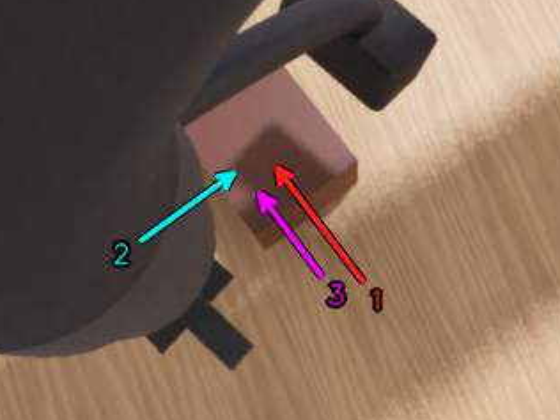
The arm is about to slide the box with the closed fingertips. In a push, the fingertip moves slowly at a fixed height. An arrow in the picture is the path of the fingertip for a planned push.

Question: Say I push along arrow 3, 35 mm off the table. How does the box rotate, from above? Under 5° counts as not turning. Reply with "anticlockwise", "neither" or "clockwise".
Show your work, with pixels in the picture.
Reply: The push goes from (320, 275) to (260, 195).
In the picture, it goes mostly up.
The center of mass is at (268, 153). Projected to the push's height, it's at (265, 146).
The push's line passes left of the center of mass.
Pushing up, left of the center of mass, turns it clockwise.
Answer: clockwise
